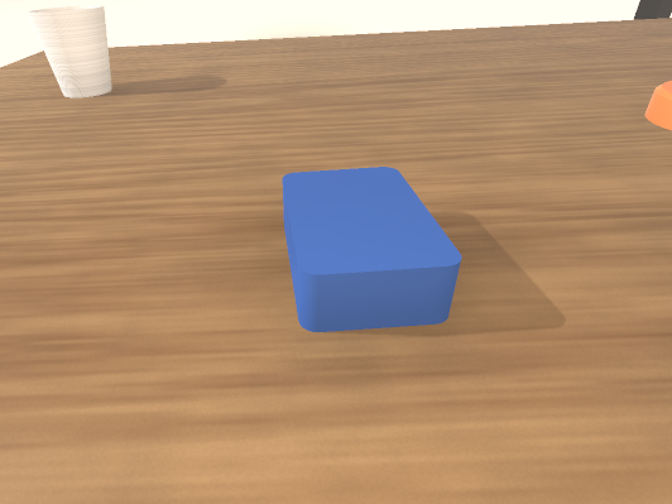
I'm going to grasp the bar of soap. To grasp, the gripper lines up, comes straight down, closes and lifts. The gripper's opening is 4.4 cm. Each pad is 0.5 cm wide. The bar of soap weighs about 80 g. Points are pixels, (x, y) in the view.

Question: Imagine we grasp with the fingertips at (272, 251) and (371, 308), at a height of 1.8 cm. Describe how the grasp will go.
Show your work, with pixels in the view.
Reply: Way in: clear.
The fingers overlap it by 0.6 cm from their tips.
They meet a corner or a slope.
That's too steep for friction to hold.
Answer: It slips out as the fingers close.
